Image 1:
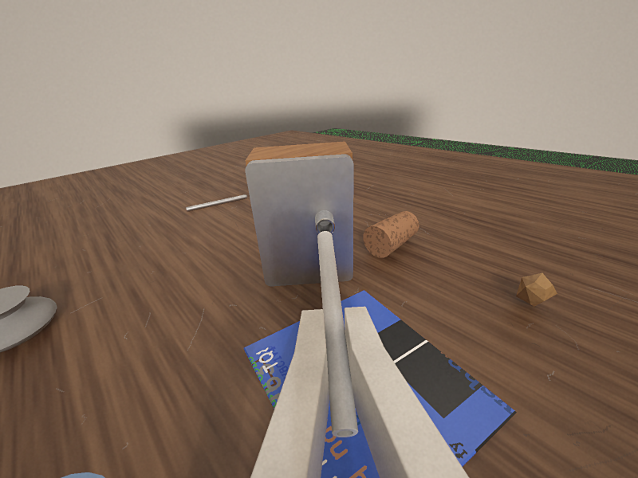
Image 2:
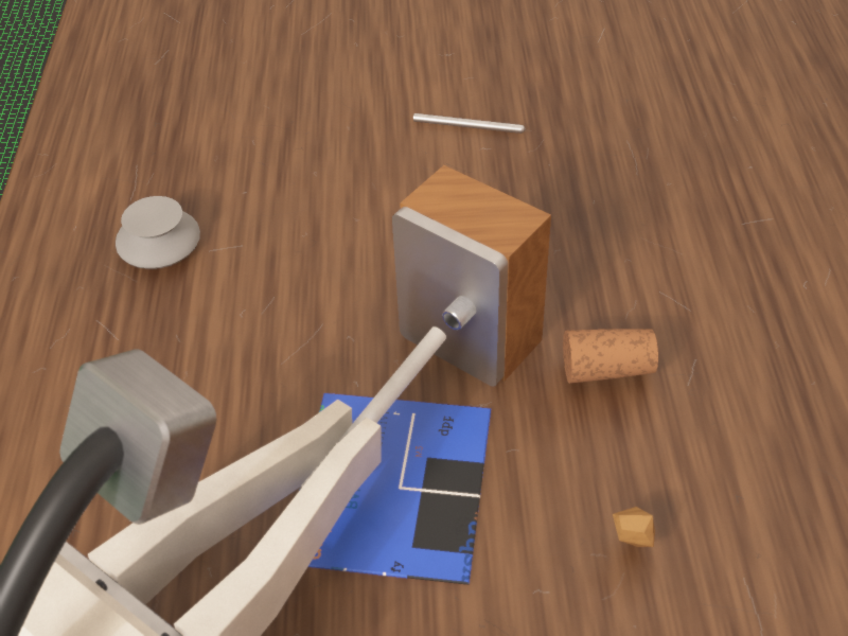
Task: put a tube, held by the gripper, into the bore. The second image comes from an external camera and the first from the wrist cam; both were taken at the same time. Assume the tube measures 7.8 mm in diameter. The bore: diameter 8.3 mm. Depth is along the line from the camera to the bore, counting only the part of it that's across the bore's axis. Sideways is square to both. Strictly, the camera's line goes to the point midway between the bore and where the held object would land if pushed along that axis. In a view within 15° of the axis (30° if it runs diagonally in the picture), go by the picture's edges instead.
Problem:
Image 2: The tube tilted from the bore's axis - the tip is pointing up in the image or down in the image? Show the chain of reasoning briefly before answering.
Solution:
Tip at [439, 332]
30 mm back along its center line: [398, 382]
If it were straight, that would be at [397, 375]
The difference has a component of 6.3 px down in the image
At about 2.34 px/mm, that's 6.3 / 2.34 = 2.7 mm
Its back end leans asin(2.7 / 30) = 5° that way, so its tip points up in the image
Answer: up
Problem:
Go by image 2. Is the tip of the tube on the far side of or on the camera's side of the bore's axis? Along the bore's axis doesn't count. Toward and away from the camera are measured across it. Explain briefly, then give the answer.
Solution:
Image 2: tip at [439, 332], bore at [451, 320]
Image 1: tip at [324, 236], bore at [325, 227]
Let g be the gap along the axis, d the offset away from image 2's camera, and s the offset downward in image 2
s ≈ 0.0 mm
In image 2 it looks 7.5 mm out along the axis: 0.84 g + 0.54 d = 7.5
In image 1 it looks -1.0 mm across the axis (right is positive): -0.56 d + 0.83 s = -1.0
Solving: g = 7.8 mm, d = 1.8 mm
Answer: far side
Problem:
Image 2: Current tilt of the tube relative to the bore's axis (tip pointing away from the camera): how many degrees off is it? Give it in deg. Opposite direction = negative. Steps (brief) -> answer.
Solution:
If it were straight, the tube would be seen about 58° from end-on
It's seen about 68° from end-on
Its back end leans 68 - 58 = 10° away from the camera, so its tip points towards the camera
Answer: -10
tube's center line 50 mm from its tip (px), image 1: [333, 316]
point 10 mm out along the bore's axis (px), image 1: [326, 236]
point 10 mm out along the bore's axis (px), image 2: [437, 334]
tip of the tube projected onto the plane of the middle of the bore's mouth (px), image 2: [449, 322]
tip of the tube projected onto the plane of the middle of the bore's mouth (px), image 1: [323, 230]
